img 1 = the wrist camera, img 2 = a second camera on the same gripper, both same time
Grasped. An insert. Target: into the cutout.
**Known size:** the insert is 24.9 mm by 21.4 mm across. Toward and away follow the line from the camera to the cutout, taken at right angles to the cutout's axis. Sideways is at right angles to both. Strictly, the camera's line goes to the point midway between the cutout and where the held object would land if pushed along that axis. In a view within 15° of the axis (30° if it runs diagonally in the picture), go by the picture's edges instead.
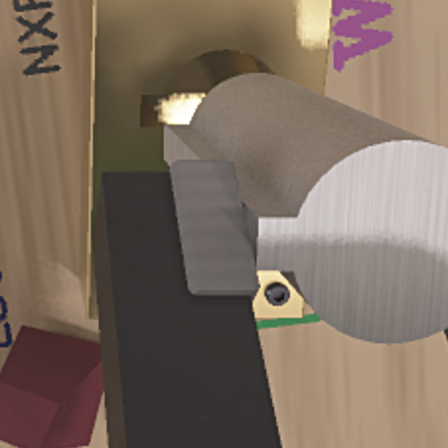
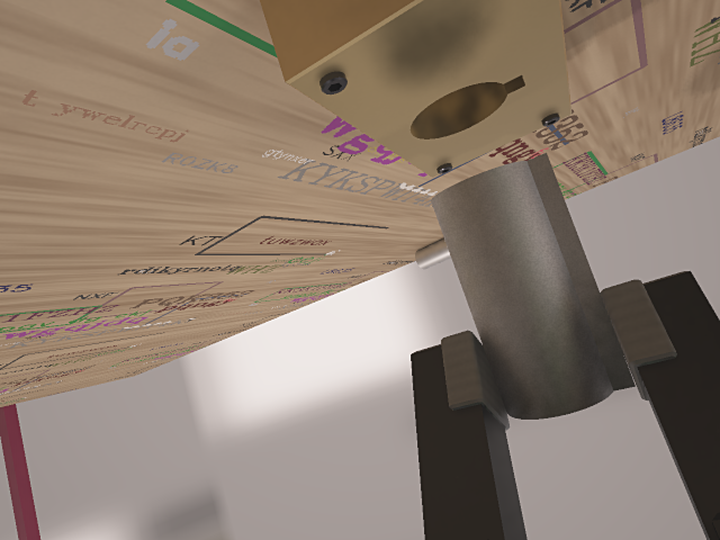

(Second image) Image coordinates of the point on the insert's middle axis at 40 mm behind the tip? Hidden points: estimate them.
(546, 364)

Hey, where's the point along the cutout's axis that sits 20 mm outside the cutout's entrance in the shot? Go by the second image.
(489, 198)

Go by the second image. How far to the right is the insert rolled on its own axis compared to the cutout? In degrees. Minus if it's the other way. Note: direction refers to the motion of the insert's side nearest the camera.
0

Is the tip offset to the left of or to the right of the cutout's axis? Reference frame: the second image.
Left

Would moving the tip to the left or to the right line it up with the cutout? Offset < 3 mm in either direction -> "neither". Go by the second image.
neither

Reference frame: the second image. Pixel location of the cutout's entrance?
(458, 113)

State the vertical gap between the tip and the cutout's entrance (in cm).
1.6 cm

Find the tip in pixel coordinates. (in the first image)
(254, 140)

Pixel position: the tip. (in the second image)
(479, 183)

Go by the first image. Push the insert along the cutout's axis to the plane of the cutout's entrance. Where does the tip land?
(227, 112)

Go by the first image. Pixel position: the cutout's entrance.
(222, 110)

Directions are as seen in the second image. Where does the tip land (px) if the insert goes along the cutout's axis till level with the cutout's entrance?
(453, 114)

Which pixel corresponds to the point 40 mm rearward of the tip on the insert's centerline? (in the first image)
(366, 221)

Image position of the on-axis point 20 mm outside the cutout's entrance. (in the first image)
(255, 146)

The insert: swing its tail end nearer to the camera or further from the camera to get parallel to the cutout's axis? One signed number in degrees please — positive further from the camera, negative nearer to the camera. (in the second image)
-5

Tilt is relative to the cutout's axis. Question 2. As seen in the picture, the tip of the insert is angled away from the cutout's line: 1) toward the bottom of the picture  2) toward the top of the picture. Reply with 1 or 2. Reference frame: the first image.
1

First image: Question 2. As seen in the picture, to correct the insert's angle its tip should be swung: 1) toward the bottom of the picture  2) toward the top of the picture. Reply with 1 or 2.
2
